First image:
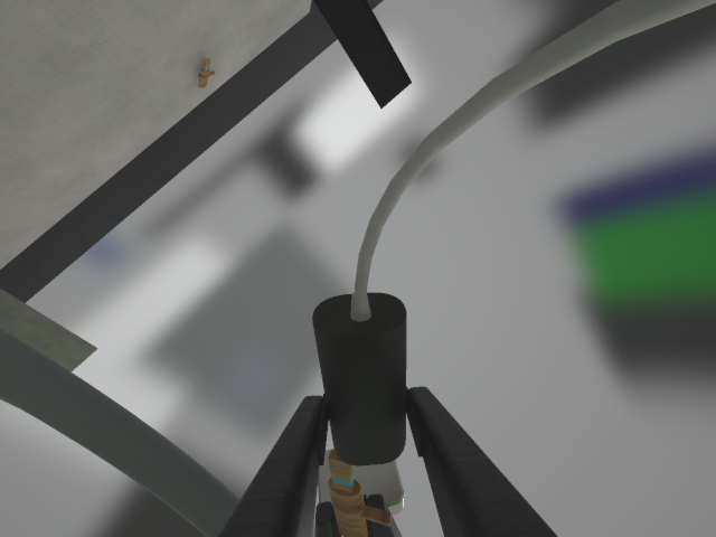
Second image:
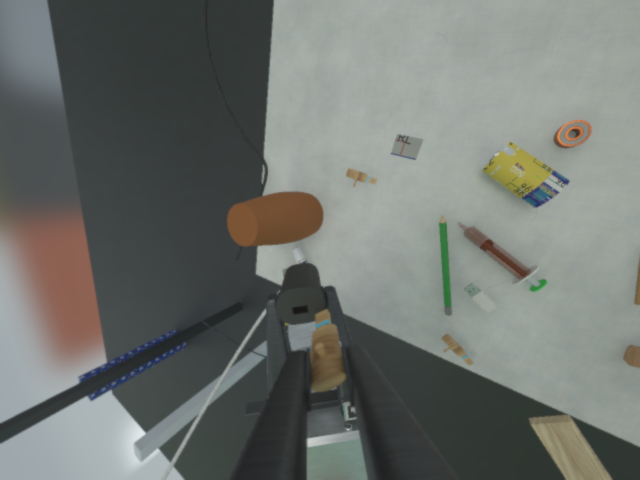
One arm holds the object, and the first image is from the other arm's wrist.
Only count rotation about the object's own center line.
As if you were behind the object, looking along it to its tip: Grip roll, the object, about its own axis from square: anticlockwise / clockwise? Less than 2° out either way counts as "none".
anticlockwise

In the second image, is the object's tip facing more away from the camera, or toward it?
away

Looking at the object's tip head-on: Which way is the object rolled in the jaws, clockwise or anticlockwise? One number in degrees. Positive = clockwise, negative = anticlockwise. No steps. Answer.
21

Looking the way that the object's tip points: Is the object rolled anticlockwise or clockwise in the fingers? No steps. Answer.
anticlockwise
